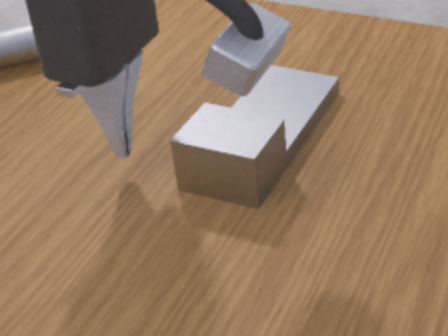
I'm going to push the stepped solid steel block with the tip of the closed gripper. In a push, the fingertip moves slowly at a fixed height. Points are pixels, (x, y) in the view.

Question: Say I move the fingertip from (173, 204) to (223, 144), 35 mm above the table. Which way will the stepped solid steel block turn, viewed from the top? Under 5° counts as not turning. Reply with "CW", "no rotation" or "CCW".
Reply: no rotation
